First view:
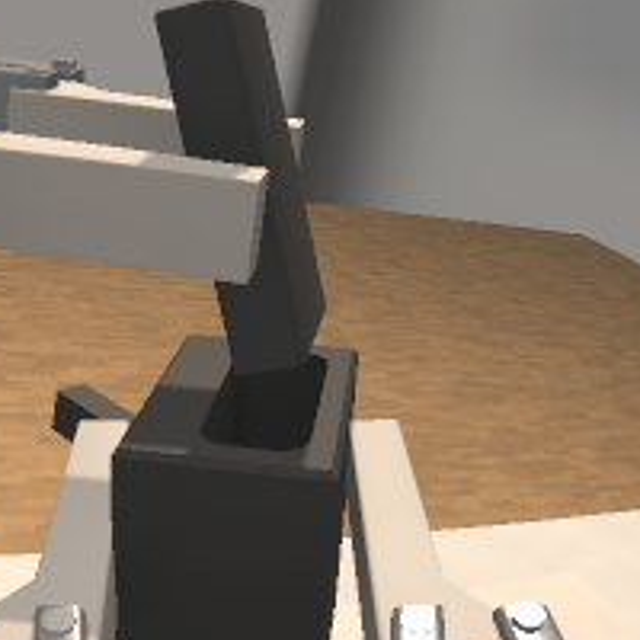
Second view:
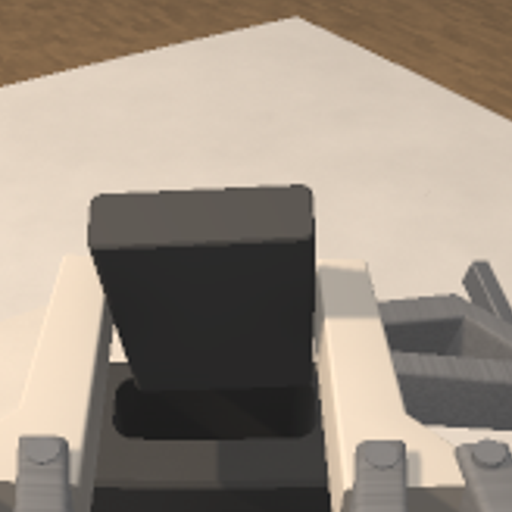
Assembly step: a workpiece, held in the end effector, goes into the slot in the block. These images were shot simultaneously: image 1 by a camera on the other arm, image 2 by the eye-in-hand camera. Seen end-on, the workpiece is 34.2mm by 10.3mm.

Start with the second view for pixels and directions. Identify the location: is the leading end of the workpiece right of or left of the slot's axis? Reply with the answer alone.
right
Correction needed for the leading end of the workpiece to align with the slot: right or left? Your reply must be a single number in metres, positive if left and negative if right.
0.002
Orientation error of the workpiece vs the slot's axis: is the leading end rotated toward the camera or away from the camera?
away
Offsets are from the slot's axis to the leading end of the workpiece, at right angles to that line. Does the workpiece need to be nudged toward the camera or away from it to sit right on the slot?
Toward it
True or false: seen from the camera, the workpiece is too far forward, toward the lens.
False
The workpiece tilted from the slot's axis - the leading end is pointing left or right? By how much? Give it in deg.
right, 4 deg
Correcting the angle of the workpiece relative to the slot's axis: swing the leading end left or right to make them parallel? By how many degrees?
left, 4 deg
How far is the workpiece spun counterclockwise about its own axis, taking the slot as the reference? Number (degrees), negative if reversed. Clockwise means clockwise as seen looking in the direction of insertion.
0
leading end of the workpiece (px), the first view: x=285, y=339
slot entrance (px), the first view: x=269, y=393
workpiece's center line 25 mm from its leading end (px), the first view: x=250, y=179
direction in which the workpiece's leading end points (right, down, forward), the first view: [0.21, 0.95, 0.21]
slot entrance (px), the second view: x=214, y=407
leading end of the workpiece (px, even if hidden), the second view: x=224, y=365
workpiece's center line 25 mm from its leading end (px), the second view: x=213, y=301
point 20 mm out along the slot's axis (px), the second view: x=213, y=338
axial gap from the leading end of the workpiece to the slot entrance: 0.010 m
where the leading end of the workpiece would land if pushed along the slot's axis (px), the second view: x=224, y=398
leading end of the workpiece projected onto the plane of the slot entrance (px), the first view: x=281, y=399
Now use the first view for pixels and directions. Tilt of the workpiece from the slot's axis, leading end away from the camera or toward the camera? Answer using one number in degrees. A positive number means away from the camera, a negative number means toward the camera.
-6
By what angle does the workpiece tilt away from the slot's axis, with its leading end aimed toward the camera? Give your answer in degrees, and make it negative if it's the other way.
6
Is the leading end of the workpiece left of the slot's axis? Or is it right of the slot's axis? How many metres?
right, 0.002 m
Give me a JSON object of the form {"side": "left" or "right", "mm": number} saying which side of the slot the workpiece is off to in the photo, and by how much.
{"side": "right", "mm": 2}
